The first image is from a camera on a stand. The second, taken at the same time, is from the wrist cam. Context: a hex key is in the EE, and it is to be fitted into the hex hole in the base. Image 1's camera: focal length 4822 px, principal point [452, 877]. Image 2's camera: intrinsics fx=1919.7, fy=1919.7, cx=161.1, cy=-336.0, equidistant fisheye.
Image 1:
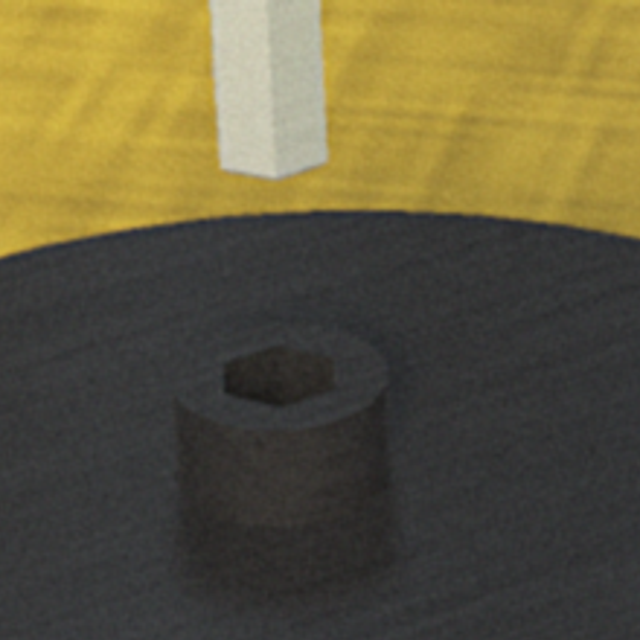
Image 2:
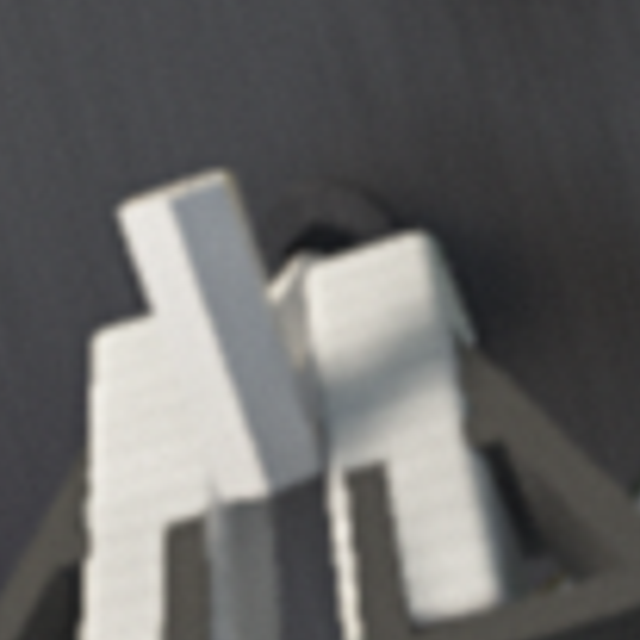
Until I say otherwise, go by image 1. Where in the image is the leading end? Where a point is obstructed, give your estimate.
[273, 157]
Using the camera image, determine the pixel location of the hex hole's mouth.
[279, 376]
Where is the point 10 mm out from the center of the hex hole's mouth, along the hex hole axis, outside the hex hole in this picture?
[272, 229]
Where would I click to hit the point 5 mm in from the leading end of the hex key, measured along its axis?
[268, 80]
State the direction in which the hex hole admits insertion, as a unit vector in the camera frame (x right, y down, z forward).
[0.02, 0.82, 0.57]
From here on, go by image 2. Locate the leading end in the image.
[317, 295]
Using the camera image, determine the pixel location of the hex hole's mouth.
[324, 261]
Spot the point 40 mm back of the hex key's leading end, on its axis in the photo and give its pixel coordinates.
[260, 413]
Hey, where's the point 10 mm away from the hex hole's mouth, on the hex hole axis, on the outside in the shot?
[313, 281]
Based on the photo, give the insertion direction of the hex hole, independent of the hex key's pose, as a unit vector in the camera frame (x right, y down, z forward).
[0.18, 0.14, 0.97]
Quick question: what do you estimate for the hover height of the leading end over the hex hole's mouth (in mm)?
14.2 mm
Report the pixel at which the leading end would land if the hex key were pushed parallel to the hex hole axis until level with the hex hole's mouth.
[333, 265]
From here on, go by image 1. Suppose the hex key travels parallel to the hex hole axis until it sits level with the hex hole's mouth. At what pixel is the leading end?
[282, 369]
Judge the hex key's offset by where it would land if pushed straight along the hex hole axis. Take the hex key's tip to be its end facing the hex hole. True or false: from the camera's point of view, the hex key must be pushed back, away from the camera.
False
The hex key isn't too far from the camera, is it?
Yes, it is.
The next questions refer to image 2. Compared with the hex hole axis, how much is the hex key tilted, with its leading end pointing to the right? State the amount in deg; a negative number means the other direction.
-1
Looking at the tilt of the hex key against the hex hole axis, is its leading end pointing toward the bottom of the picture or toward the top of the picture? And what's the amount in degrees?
0 deg
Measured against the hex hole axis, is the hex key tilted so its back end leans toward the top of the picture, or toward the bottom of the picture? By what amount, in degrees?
0 deg
